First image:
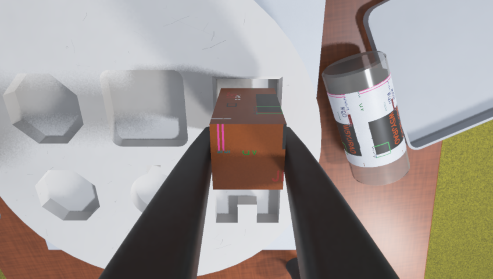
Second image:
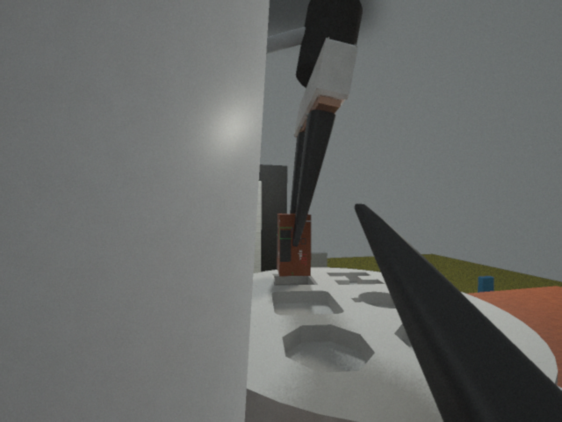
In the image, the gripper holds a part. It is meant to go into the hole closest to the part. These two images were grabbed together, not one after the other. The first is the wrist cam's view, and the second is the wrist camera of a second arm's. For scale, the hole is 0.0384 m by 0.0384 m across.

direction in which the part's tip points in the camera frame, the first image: [0.00, -0.40, 0.92]
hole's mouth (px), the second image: (293, 278)
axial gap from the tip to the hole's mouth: 7.1 mm
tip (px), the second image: (293, 272)
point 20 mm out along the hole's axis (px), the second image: (293, 259)
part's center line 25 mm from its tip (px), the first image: (247, 128)
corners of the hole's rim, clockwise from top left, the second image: (273, 274), (308, 273), (315, 284), (276, 284)
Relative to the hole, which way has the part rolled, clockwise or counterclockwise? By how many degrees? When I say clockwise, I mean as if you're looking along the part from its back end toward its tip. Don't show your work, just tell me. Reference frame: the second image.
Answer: 0 degrees
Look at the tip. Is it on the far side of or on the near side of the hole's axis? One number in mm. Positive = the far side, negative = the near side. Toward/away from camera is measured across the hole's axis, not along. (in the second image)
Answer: 0.0
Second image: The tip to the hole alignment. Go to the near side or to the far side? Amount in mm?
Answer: 0.0 mm
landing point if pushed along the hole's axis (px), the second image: (293, 278)
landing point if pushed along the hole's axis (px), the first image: (247, 109)
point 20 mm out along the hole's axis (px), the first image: (247, 121)
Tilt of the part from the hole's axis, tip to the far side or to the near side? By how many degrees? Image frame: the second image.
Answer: 0 degrees
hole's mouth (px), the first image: (247, 110)
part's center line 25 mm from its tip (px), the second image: (293, 248)
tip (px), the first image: (247, 113)
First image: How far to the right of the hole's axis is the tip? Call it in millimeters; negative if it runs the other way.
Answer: 0.1
